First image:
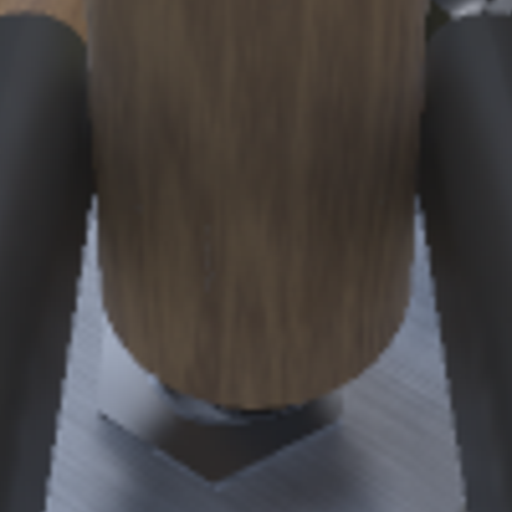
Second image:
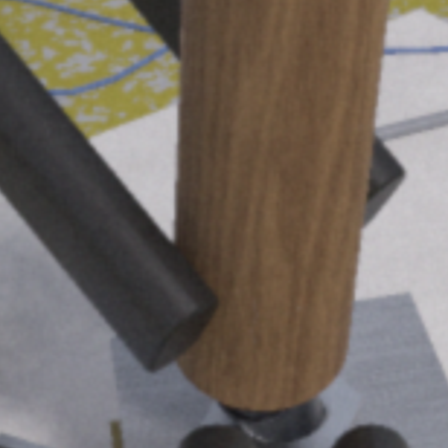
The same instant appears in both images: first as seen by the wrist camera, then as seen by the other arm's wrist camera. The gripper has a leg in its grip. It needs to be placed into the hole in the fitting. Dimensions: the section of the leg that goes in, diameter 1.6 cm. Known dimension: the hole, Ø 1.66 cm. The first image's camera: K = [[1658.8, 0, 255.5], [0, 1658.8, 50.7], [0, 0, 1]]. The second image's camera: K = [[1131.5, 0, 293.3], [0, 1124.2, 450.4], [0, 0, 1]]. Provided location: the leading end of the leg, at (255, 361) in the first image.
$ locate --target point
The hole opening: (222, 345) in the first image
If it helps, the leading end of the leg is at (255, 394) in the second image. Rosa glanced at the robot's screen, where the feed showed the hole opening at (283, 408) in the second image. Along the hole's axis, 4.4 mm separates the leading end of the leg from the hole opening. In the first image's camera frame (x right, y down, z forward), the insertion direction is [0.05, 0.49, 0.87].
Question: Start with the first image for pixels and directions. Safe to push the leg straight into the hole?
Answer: No. Tilt the leg's back end 5 degrees left and 11 degrees to the near side, pivoting on its tip. Move the leg 3.3 mm left and 4.2 mm to the far side. Then guide it straight in.
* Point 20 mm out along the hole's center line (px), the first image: (209, 281)
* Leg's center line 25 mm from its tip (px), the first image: (255, 231)
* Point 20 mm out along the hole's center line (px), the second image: (278, 331)
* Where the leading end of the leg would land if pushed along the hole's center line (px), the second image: (256, 410)
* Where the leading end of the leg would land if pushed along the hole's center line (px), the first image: (258, 373)

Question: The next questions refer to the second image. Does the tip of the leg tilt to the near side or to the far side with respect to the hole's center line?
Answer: Far side

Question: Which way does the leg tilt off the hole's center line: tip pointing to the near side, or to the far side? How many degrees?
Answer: 11 degrees to the far side
